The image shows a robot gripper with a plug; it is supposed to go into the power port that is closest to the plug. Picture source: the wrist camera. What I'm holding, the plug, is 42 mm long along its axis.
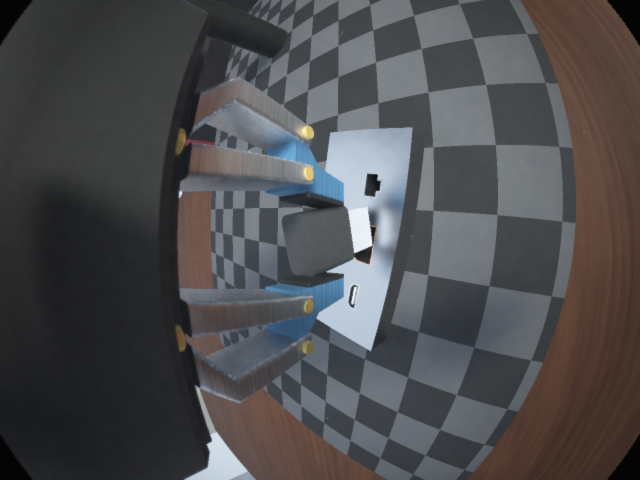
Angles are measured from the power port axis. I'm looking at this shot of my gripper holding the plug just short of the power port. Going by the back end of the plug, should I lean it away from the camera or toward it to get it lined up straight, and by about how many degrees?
Toward the camera, 3°

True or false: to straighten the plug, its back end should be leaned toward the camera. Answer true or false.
true

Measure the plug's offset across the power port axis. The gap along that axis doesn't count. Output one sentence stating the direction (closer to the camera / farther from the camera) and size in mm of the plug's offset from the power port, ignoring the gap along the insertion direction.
The plug is 2.2 mm closer to the camera.

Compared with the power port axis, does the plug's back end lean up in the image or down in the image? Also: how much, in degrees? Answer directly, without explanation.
down, 10 degrees

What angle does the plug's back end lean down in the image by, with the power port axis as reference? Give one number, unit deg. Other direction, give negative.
10

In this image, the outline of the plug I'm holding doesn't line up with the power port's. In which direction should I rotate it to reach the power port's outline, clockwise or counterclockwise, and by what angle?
Clockwise, 13°.
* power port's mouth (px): [362, 243]
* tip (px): [360, 226]
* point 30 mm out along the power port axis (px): [324, 247]
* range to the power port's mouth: 12.8 cm
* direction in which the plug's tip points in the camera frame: [0.72, -0.22, 0.66]
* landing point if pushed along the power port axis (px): [364, 226]
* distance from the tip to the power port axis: 9.2 mm
